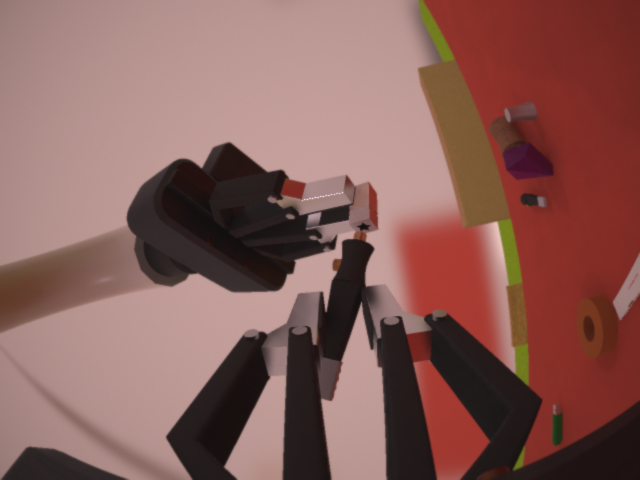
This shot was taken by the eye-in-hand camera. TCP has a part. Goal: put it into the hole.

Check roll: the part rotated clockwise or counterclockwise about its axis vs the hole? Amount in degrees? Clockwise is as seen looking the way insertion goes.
Unclear from this view: somewhere between 30° clockwise and 4° counterclockwise. I'd look again from closer, or from another side.
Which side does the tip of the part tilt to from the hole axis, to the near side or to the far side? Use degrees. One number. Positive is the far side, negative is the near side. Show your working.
If it were straight, the part would be seen about 56° from end-on
It's seen about 63° from end-on
Its back end leans 63 - 56 = 7° to the far side, so its tip points to the near side
Answer: -7
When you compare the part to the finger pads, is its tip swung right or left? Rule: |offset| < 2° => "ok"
Right
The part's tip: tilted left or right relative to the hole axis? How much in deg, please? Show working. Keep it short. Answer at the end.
Tip at (361,233)
50 mm back along its center line: (333,344)
If it were straight, that would be at (357,345)
The difference has a component of 24.5 px left
At about 2.63 px/mm, that's 24.5 / 2.63 = 9.3 mm
Its back end leans asin(9.3 / 50) = 11° that way, so its tip points right
Answer: Right, 11°
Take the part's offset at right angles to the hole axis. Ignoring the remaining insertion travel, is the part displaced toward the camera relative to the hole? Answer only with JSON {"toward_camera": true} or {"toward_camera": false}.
{"toward_camera": true}
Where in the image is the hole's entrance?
(363,227)
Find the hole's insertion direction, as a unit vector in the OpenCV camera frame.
[0.09, -0.84, 0.54]
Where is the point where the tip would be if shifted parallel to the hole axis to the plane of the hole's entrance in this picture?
(361,222)
